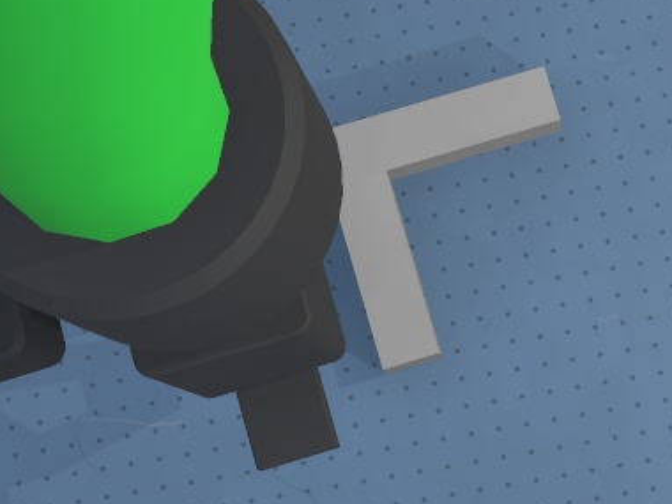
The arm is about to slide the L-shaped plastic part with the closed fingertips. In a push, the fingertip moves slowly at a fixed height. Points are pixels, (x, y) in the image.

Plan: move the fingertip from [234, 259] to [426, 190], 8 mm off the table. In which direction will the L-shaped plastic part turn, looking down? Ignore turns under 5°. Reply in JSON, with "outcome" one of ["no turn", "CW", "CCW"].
{"outcome": "no turn"}

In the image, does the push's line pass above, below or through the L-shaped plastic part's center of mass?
Through it
